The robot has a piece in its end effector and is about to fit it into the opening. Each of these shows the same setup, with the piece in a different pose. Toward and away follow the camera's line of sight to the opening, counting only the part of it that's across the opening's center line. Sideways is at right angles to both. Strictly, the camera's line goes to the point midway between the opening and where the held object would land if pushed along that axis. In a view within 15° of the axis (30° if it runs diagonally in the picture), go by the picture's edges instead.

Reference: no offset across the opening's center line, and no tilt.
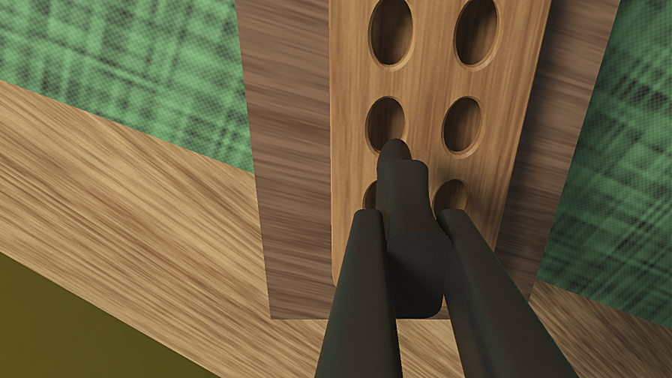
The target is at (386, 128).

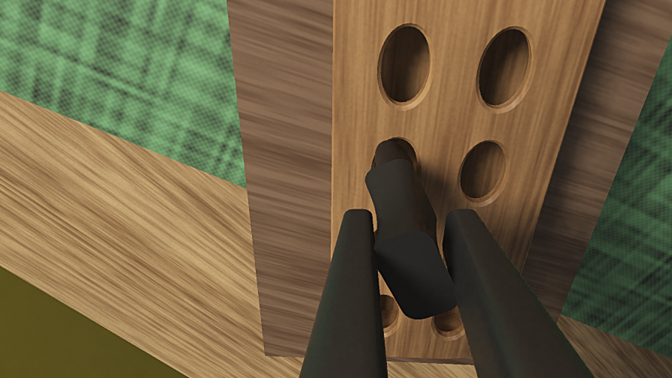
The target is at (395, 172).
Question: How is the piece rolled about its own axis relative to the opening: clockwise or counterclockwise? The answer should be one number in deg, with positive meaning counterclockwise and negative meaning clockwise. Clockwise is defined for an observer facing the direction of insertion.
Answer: 26
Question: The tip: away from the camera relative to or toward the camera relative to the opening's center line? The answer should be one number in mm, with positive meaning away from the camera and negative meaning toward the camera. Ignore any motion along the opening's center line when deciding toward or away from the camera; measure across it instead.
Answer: -2
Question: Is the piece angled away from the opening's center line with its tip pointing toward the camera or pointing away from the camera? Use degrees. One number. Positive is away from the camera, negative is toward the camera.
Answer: 0
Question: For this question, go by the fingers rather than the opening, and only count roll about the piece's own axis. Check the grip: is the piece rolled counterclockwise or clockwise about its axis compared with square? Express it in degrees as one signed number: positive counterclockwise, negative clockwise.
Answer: 25
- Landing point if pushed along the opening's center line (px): (394, 164)

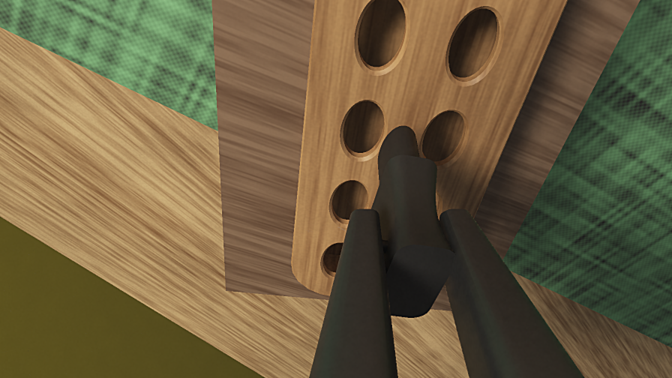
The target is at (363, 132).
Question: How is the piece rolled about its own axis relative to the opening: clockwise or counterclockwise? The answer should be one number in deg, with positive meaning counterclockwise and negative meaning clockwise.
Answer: -4
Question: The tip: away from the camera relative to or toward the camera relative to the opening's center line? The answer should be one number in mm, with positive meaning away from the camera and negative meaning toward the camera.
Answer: -2
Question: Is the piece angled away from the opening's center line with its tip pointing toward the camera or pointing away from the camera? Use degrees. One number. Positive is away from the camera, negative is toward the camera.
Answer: -1
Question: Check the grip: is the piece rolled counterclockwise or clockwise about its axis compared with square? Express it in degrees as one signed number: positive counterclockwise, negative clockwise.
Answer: -11
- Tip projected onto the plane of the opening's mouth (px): (393, 123)

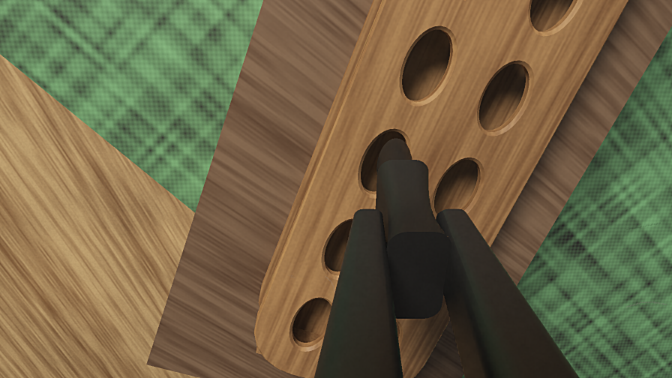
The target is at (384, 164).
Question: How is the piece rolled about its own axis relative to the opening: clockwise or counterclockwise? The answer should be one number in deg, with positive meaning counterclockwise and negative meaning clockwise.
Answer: 22
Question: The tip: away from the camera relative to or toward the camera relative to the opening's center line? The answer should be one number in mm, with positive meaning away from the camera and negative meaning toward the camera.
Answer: -1
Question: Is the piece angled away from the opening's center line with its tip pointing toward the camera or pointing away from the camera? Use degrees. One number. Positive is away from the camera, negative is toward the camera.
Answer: -8
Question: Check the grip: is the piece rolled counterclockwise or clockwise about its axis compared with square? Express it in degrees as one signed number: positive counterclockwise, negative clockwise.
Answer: 0
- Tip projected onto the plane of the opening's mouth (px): (389, 158)

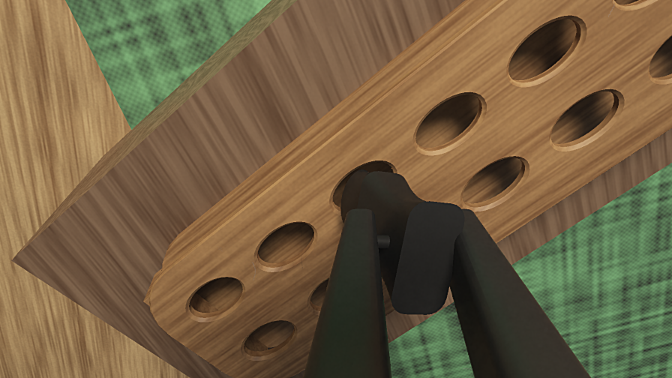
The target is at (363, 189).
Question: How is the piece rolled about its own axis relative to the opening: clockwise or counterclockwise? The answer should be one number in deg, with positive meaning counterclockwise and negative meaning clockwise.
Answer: 38
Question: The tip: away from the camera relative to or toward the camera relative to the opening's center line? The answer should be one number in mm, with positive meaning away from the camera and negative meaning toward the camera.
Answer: 1
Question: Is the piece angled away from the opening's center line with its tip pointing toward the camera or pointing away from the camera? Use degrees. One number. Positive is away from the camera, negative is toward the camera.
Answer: 10
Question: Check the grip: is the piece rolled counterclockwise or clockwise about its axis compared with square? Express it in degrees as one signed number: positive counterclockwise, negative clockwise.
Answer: -10
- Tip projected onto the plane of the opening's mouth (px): (355, 195)

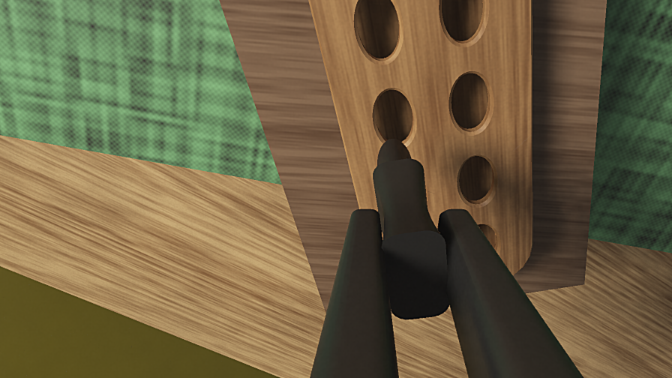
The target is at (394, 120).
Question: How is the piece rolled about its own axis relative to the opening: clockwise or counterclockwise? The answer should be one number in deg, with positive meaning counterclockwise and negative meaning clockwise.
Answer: -2
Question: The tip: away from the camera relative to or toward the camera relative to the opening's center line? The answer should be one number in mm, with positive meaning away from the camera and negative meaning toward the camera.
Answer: 1
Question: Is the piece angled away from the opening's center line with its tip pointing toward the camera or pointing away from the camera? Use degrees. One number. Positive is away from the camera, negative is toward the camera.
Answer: 0
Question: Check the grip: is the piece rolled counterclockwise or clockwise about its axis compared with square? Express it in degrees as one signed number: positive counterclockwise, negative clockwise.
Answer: 10
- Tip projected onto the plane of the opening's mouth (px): (386, 124)

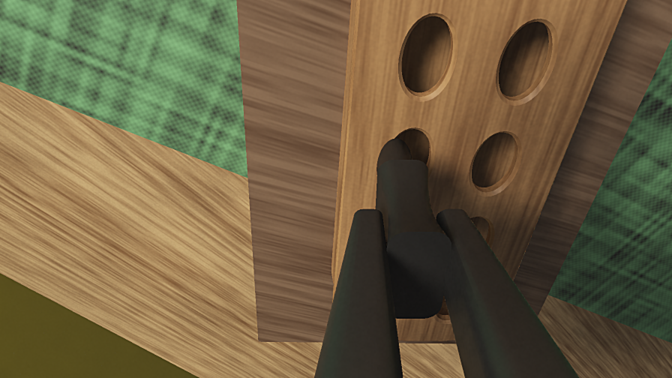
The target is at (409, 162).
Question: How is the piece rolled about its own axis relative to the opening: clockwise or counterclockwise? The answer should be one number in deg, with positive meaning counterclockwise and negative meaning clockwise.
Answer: 3
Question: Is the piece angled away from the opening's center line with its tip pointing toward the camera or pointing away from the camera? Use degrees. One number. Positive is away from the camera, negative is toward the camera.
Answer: 4
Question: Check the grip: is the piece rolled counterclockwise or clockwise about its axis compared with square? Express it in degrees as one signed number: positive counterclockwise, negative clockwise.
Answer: 0
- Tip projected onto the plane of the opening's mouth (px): (393, 164)

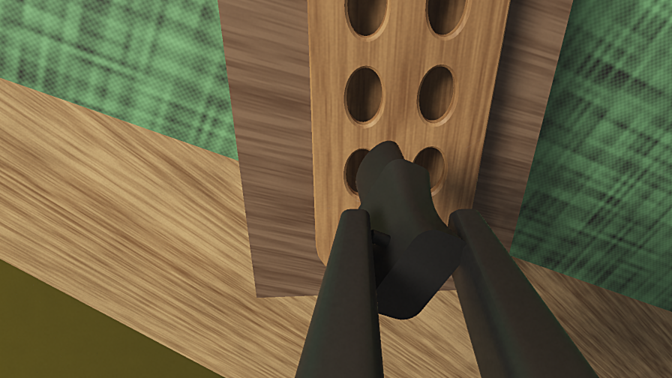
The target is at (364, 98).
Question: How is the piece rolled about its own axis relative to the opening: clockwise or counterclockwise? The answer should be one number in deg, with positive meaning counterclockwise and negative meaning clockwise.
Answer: -28
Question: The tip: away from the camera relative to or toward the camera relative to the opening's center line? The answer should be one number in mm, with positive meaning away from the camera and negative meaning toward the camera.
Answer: 4
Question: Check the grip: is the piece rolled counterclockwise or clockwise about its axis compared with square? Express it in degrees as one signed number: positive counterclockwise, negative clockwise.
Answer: -28
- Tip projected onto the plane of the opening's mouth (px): (364, 114)
